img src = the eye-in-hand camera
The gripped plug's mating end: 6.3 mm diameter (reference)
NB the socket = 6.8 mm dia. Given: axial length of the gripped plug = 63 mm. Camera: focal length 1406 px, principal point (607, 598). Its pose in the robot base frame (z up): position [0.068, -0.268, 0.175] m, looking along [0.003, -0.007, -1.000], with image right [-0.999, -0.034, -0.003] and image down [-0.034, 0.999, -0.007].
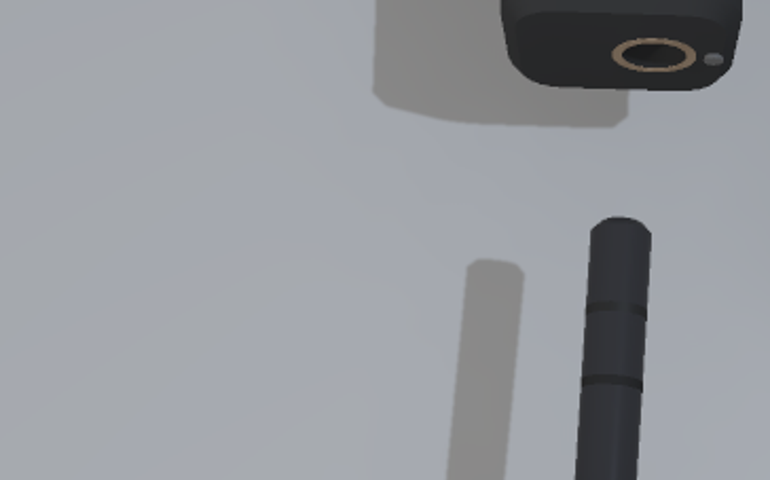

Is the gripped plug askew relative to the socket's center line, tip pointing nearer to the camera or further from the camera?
Further
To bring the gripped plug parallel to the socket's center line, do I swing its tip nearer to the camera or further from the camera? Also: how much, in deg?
Nearer, 4°
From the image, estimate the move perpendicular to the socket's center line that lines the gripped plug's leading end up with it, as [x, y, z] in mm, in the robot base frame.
[-2.8, 0.0, -1.3]
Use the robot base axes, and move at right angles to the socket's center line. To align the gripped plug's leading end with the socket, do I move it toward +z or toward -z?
-z
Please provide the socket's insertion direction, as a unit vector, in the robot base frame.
[0.00, -1.00, 0.00]
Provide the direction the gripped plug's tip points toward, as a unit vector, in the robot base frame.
[-0.03, -1.00, -0.07]
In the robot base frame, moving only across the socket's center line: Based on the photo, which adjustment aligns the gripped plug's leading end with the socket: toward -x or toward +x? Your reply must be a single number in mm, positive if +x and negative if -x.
-3
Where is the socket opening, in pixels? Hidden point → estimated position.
(654, 55)
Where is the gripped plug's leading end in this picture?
(621, 224)
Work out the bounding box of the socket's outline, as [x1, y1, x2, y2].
[622, 42, 686, 68]
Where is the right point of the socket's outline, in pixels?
(686, 56)
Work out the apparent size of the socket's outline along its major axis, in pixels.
64 px
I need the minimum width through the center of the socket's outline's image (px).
25 px
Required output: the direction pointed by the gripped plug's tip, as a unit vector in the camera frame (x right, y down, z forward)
[0.06, -1.00, 0.08]
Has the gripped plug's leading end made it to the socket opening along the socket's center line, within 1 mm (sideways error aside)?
No
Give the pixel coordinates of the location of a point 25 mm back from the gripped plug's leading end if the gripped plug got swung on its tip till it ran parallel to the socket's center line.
(613, 466)
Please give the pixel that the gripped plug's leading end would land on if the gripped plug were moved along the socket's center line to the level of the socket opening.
(627, 49)
